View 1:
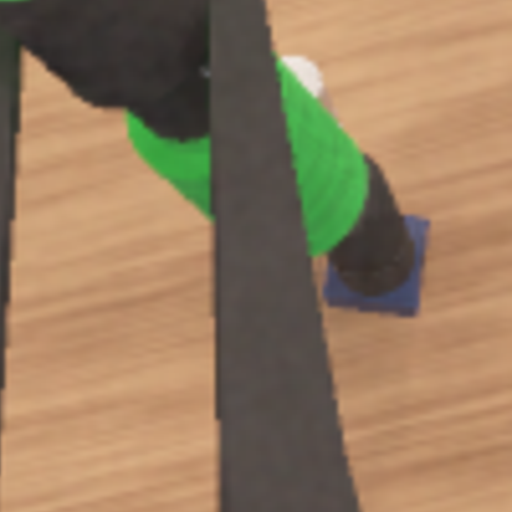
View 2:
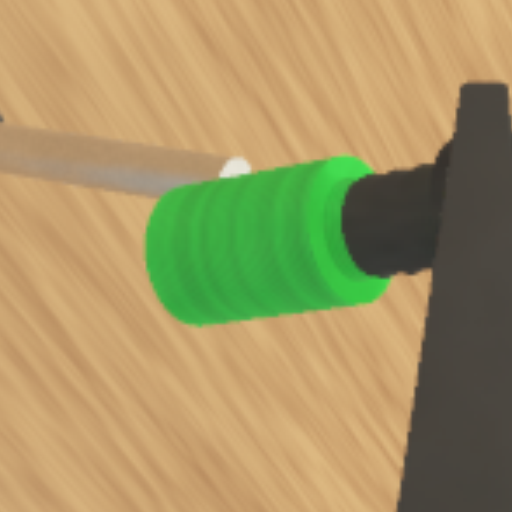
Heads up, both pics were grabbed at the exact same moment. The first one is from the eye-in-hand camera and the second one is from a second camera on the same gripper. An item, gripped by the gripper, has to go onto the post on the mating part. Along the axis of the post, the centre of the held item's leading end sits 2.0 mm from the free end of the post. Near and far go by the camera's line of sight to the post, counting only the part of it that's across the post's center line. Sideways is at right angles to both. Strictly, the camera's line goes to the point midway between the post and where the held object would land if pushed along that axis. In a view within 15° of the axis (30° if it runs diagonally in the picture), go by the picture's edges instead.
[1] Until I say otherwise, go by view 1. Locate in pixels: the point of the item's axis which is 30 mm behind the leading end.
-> (151, 47)
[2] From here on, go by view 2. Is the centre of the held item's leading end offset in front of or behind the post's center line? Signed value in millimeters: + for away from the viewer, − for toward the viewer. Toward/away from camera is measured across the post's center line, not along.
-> -7.4
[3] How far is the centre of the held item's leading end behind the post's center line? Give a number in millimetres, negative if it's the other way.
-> -7.4
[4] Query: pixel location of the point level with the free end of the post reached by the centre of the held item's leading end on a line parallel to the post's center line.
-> (176, 253)
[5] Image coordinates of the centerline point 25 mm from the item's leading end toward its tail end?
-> (397, 222)
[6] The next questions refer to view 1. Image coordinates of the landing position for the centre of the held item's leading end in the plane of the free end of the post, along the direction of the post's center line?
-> (297, 197)
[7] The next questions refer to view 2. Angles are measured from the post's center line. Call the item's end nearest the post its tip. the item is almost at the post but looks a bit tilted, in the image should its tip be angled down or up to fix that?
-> its tip should be angled up.
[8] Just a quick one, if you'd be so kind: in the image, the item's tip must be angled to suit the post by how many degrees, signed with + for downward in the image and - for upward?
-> -15°
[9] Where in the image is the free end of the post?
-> (235, 184)
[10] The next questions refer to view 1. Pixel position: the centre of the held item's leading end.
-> (294, 191)
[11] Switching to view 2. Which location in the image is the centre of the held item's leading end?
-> (191, 256)
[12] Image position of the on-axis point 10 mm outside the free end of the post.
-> (313, 197)
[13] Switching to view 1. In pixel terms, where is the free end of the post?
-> (291, 84)
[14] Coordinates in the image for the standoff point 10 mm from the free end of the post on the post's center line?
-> (273, 49)
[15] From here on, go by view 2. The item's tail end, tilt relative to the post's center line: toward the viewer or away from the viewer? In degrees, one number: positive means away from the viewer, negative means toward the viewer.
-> -4
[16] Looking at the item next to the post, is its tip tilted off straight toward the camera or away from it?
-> Its tip is tilted off away from the camera.
